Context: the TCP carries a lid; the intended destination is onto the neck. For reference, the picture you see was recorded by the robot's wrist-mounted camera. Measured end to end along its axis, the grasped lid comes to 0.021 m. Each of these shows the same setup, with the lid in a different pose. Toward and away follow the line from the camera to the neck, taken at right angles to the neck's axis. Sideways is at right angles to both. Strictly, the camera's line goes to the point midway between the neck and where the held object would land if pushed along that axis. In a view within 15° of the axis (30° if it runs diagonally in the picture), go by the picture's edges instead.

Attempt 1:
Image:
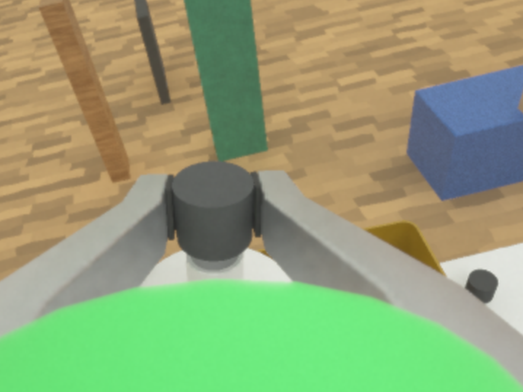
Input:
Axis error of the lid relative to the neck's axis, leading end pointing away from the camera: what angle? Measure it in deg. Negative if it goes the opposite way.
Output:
0
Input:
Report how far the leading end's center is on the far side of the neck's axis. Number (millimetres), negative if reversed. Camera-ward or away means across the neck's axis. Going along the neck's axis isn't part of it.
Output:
0
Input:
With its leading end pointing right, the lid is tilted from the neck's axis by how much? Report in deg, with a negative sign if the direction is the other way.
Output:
0
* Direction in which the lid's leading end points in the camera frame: [0.02, 0.80, 0.59]
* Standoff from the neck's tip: 8 mm

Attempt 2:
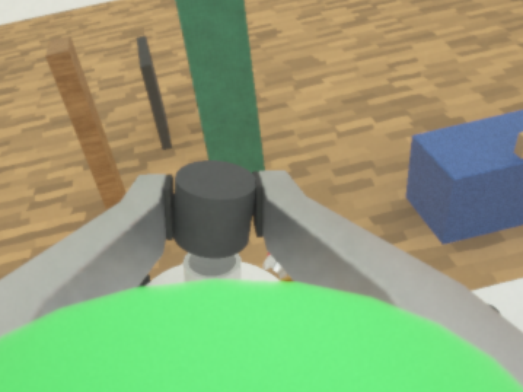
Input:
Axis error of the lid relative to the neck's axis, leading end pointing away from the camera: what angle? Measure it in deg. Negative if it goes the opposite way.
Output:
0
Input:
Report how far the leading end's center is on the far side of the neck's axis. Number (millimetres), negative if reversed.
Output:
-2
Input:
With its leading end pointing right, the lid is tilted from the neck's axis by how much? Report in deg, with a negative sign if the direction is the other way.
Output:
-6
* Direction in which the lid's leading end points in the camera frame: [-0.08, 0.86, 0.51]
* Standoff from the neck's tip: 12 mm

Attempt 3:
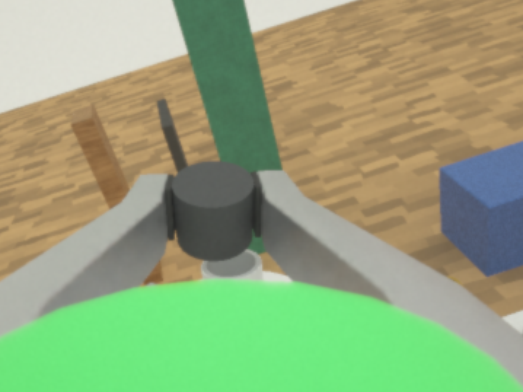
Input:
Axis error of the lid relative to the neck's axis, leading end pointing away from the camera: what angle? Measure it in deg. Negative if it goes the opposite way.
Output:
12
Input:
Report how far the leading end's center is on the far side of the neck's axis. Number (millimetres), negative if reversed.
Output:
5
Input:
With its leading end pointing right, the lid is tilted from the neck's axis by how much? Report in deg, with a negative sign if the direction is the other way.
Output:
-5
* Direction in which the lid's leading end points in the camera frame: [0.02, 0.80, 0.59]
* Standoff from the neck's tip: 8 mm

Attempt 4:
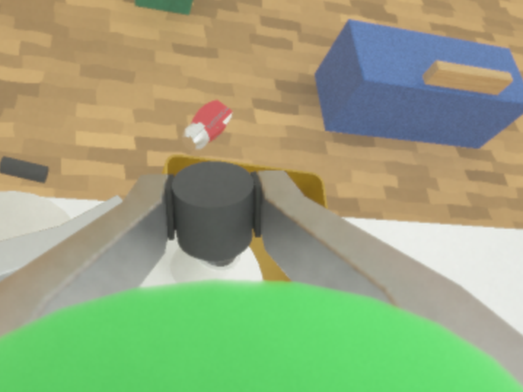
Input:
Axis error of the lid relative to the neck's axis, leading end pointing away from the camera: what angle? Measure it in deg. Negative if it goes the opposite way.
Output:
-3
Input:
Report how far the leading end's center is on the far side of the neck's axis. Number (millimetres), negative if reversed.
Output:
-2
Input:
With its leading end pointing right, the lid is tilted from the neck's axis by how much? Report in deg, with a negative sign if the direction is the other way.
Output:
29
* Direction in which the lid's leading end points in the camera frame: [0.02, 0.80, 0.59]
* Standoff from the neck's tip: 6 mm

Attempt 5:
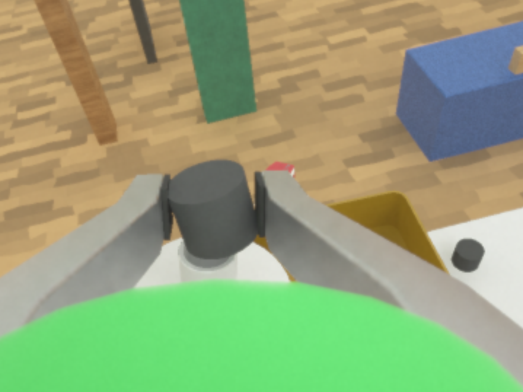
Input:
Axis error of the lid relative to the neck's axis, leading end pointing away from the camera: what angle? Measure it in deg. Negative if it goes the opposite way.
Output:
-9
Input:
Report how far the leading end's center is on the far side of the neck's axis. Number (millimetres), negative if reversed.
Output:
0
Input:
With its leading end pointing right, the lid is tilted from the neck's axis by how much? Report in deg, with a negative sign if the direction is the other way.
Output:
13
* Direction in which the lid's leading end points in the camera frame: [0.25, 0.82, 0.52]
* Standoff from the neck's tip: 6 mm

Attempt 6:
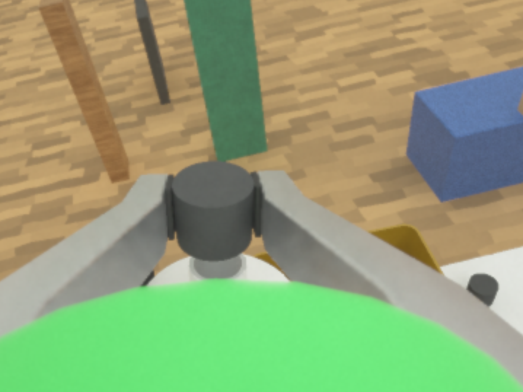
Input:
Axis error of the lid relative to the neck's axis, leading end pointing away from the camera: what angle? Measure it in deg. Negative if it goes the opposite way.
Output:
0
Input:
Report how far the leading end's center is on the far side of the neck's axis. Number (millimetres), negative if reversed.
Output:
2
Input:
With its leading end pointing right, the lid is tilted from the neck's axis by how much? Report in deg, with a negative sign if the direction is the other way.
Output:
0
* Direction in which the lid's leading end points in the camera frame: [0.01, 0.80, 0.59]
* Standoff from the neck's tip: 10 mm

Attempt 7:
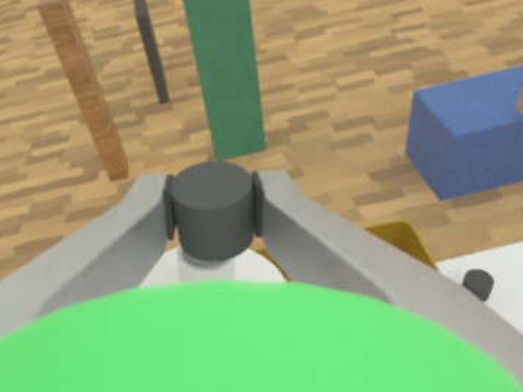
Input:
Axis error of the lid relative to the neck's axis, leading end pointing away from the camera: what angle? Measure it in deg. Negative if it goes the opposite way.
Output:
1
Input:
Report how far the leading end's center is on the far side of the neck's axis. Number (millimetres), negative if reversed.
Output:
0
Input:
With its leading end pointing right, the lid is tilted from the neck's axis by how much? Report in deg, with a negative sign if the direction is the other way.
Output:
3
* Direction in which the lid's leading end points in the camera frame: [0.07, 0.79, 0.61]
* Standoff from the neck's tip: 7 mm

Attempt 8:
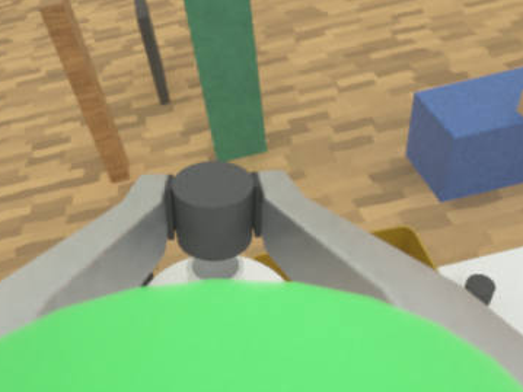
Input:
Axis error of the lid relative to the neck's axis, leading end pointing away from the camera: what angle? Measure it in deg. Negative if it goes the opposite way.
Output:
0
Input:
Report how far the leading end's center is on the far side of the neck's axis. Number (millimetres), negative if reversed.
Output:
0
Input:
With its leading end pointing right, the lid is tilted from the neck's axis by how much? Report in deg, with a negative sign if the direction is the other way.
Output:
0
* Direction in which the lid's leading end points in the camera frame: [0.02, 0.80, 0.59]
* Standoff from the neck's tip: 13 mm
